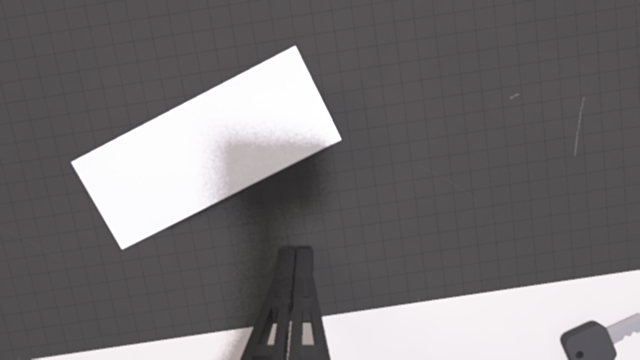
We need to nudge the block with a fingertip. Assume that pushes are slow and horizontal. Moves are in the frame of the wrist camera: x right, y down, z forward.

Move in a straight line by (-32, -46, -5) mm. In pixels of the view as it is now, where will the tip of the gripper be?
(223, 152)

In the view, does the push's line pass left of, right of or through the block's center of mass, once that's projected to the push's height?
Left of it

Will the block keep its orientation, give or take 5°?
No.

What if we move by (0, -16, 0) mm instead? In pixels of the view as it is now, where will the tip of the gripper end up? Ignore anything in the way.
(297, 219)

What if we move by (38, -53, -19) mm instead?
(388, 131)
